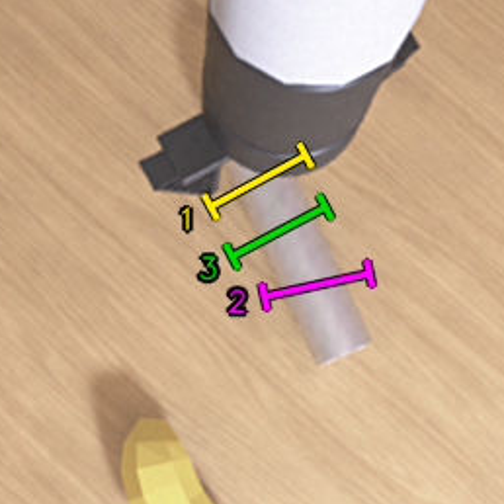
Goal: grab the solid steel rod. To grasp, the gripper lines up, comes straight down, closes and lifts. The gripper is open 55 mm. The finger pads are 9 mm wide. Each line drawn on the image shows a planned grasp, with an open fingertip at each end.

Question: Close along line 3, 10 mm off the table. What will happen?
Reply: It's held firmly, and lifts cleanly.
